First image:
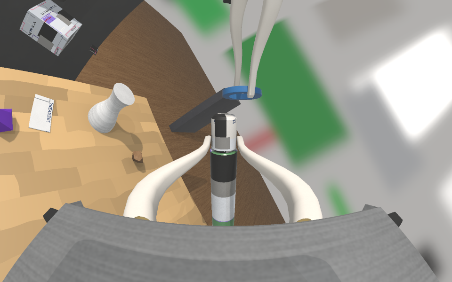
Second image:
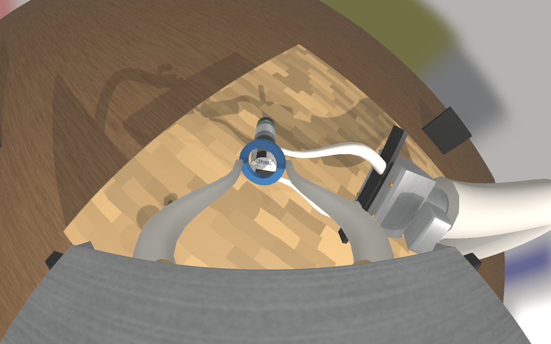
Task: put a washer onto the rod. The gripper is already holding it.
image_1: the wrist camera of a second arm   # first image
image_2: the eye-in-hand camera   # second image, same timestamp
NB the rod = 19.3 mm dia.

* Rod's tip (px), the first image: (224, 115)
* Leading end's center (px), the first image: (242, 96)
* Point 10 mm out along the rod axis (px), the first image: (224, 101)
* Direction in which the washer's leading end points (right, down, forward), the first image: [0.01, 1.00, 0.04]
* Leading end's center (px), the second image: (263, 161)
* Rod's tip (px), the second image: (262, 170)
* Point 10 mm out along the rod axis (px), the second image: (262, 177)
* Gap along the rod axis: 13.8 mm
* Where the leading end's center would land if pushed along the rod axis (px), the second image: (263, 153)
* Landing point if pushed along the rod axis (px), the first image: (241, 114)
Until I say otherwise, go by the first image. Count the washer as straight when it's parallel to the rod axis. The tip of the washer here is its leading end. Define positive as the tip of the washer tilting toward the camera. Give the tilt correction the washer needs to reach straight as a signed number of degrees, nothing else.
-17
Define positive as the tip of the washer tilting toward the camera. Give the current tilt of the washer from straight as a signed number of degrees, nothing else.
17
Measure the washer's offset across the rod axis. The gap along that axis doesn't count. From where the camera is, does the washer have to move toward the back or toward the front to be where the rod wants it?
front
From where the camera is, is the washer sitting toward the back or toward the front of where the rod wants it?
back
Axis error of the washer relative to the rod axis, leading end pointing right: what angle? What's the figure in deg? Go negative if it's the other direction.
2
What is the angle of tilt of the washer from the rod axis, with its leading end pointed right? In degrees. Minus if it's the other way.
2
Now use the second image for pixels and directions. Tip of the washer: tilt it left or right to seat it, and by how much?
Left by 16°
